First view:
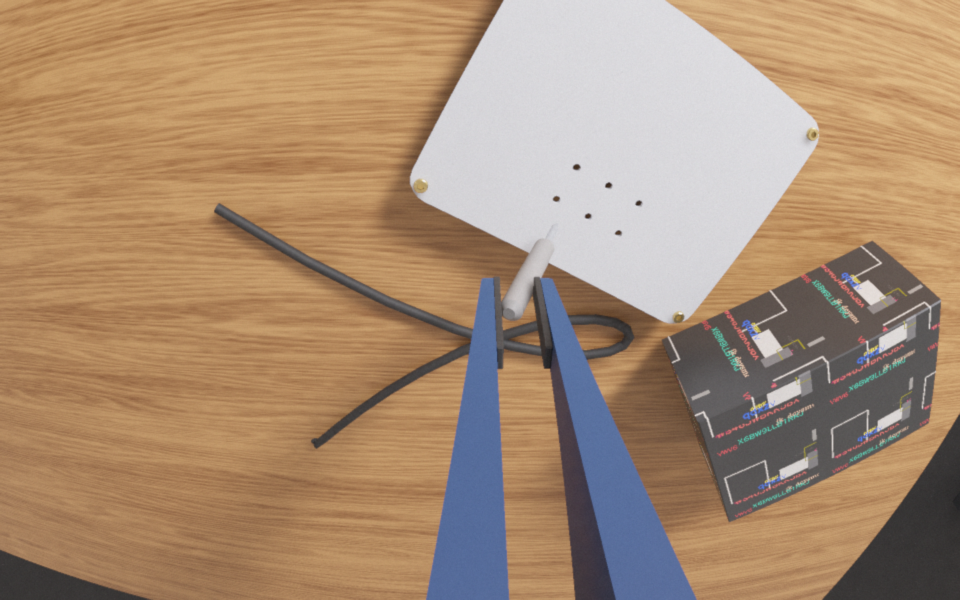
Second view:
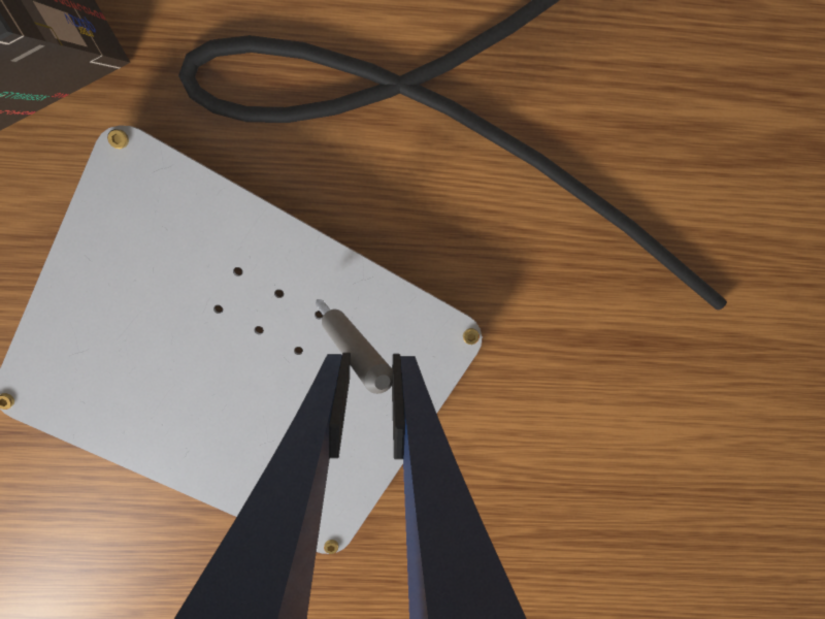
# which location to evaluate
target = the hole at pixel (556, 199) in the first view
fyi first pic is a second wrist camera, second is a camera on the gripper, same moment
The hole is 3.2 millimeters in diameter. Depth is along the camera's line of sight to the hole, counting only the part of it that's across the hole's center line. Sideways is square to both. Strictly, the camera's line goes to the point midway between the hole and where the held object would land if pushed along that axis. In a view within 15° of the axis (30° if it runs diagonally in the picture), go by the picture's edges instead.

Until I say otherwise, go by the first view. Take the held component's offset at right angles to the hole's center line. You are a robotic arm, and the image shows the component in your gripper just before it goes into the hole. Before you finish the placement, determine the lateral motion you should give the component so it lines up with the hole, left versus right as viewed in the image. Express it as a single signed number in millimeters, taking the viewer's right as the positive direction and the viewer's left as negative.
+2.6 mm
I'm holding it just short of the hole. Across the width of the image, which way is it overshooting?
To the left.
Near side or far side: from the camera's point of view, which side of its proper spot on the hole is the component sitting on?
Far side
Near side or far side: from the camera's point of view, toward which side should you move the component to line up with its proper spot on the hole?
Near side
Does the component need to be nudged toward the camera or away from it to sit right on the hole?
Toward it
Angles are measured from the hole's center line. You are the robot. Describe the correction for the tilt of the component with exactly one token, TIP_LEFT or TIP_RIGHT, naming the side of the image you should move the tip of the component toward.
TIP_LEFT
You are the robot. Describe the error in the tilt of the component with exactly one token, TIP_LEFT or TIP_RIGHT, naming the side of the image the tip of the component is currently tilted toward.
TIP_RIGHT
